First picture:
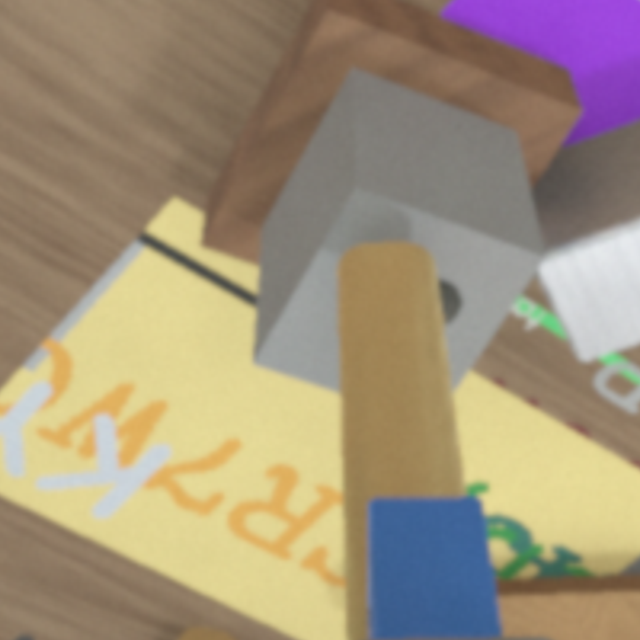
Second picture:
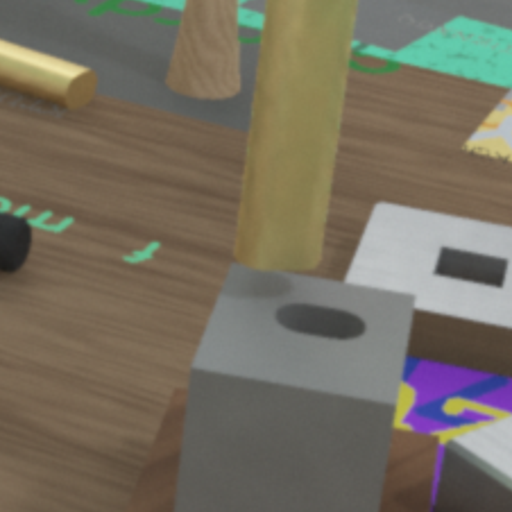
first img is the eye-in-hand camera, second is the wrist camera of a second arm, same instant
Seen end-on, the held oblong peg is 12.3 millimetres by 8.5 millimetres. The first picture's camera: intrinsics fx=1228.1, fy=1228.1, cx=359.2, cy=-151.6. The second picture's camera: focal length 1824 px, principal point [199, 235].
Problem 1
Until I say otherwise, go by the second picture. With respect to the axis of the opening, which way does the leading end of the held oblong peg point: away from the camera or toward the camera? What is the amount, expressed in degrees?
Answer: Toward, 1.6°
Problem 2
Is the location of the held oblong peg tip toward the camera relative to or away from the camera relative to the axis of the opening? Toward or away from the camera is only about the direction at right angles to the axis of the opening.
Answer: Away
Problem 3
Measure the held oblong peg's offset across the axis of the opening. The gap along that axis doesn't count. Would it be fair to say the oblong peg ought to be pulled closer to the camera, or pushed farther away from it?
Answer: pulled
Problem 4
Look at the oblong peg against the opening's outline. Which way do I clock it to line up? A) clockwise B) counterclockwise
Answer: A
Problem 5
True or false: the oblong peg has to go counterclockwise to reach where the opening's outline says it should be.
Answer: False.
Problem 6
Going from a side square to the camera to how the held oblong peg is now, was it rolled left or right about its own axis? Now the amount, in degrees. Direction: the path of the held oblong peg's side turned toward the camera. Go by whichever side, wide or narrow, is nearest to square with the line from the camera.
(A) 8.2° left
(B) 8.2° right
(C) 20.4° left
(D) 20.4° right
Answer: D
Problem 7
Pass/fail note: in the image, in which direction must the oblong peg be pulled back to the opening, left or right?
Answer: Right
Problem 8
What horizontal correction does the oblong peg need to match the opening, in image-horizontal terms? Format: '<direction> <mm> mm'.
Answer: right 7.3 mm
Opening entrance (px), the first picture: [414, 299]
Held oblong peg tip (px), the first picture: [386, 269]
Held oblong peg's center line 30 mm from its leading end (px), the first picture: [403, 475]
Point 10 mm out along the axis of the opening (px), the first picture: [419, 358]
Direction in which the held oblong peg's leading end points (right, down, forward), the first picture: [-0.04, -0.38, 0.93]
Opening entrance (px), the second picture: [320, 321]
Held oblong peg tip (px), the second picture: [277, 257]
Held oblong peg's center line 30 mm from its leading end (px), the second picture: [304, 57]
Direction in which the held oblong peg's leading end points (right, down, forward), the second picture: [-0.11, 0.91, 0.41]
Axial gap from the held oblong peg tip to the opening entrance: 5.1 mm
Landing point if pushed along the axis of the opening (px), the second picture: [272, 289]
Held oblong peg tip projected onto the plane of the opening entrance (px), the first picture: [384, 241]
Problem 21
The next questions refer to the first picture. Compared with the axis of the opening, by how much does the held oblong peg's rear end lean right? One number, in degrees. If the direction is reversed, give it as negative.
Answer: 0.8
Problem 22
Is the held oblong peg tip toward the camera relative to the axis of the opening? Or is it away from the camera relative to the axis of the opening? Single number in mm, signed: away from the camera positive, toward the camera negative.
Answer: -9.9
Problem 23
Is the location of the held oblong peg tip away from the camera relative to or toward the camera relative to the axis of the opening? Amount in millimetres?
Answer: Toward, 9.9 mm
